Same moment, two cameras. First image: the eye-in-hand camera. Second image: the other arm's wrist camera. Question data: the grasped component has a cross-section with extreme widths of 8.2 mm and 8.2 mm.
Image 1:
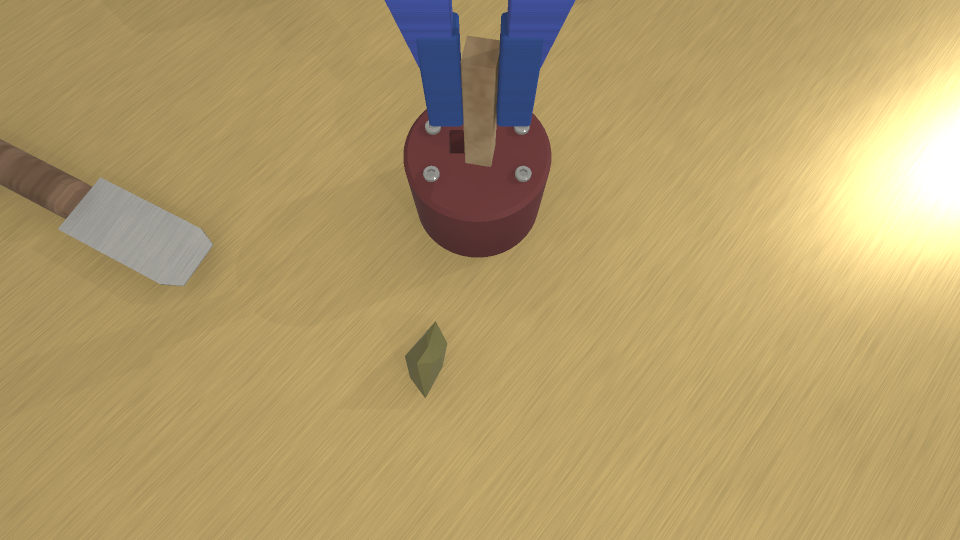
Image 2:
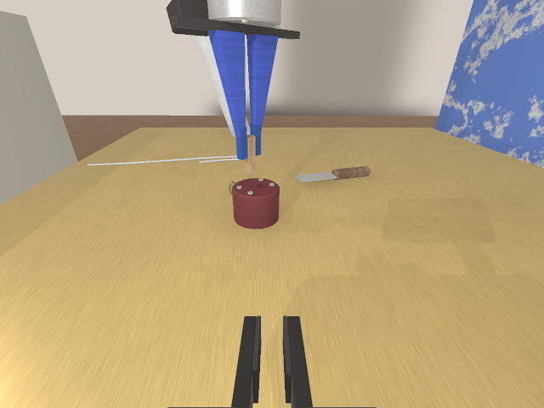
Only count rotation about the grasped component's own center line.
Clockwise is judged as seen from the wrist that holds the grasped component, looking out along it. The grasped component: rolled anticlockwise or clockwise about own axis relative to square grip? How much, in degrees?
10° clockwise
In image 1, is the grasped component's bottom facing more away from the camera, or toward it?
Away
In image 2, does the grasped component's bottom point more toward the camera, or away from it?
Away
